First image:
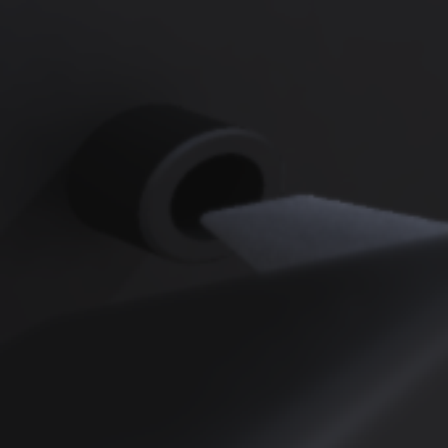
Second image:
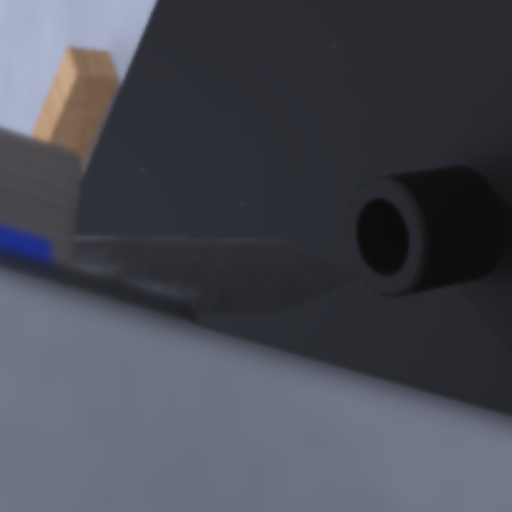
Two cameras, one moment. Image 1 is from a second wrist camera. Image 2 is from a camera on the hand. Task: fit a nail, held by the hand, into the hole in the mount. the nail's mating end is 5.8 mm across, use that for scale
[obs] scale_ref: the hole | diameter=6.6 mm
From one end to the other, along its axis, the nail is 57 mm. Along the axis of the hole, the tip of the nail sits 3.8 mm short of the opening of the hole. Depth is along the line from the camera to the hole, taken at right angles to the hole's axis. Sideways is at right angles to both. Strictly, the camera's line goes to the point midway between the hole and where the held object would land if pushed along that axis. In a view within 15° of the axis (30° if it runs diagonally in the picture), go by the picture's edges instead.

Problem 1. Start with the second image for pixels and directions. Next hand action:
Tilt the nail's tail end 8° down in the image, pivoting on its tip. Shift the nail 3 mm up in the image. Then slide it straight in.
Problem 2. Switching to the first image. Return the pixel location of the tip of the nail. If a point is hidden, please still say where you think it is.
(206, 218)
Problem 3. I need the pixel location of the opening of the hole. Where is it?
(218, 196)
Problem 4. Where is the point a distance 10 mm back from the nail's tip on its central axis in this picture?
(304, 239)
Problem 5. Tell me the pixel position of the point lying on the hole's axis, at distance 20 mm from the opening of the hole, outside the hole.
(378, 256)
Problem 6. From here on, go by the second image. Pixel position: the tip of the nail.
(354, 276)
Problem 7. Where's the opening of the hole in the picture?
(382, 237)
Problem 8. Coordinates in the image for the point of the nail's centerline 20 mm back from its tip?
(162, 276)
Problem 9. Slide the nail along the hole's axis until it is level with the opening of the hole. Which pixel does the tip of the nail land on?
(385, 269)
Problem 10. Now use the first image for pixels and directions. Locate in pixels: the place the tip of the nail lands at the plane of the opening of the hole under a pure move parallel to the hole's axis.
(178, 207)
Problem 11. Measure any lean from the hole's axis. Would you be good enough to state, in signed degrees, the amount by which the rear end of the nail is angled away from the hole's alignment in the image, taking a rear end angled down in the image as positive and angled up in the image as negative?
-6°
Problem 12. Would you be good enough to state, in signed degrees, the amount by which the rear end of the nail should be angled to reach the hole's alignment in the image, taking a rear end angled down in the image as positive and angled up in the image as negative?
+6°
